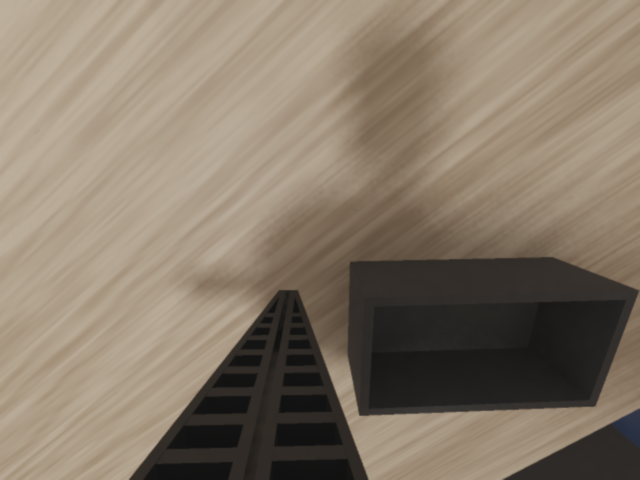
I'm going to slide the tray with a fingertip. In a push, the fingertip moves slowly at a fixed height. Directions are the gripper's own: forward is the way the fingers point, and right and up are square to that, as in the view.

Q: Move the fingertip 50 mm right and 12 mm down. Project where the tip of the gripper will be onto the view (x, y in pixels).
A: (390, 323)

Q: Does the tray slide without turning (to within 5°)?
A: Yes.

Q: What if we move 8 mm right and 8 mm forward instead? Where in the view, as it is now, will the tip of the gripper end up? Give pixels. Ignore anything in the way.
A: (306, 293)

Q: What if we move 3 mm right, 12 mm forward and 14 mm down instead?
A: (297, 314)

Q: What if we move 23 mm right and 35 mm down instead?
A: (335, 361)

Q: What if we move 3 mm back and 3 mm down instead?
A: (288, 309)

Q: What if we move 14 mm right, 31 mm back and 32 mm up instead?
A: (321, 261)
